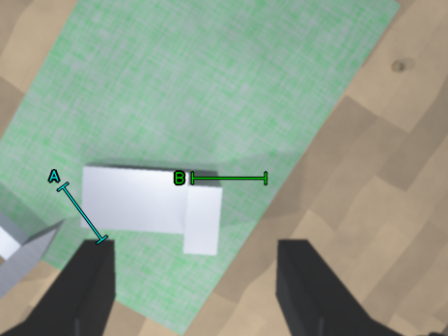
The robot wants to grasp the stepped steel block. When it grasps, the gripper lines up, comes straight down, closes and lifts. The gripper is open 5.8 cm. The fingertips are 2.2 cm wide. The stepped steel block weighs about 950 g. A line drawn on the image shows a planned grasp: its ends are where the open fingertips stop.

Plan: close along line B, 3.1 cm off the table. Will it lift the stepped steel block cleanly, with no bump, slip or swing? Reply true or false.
false
